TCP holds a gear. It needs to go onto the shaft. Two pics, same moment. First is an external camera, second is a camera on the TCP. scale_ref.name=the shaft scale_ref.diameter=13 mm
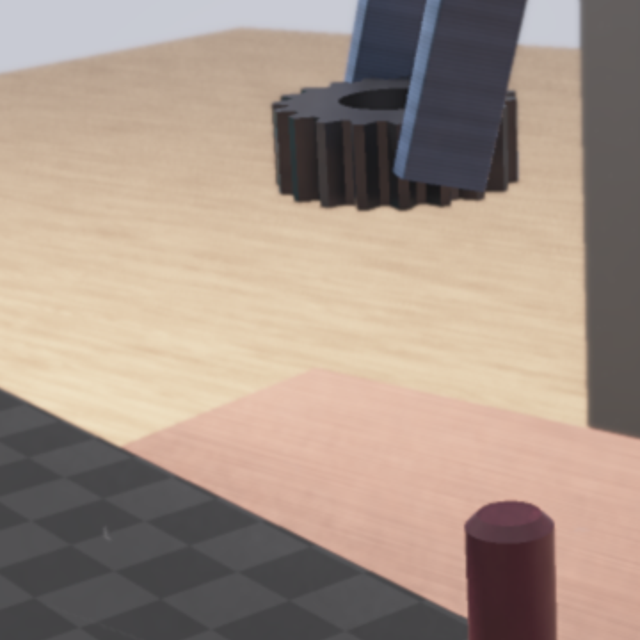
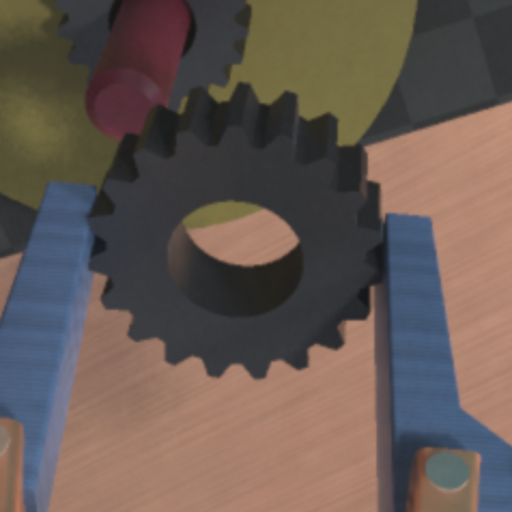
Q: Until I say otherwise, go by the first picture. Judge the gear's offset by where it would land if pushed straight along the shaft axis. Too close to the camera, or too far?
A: Too far.

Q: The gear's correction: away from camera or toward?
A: Toward the camera.

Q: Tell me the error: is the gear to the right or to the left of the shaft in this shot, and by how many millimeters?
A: To the left, 14.3 millimeters

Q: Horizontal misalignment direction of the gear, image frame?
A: left
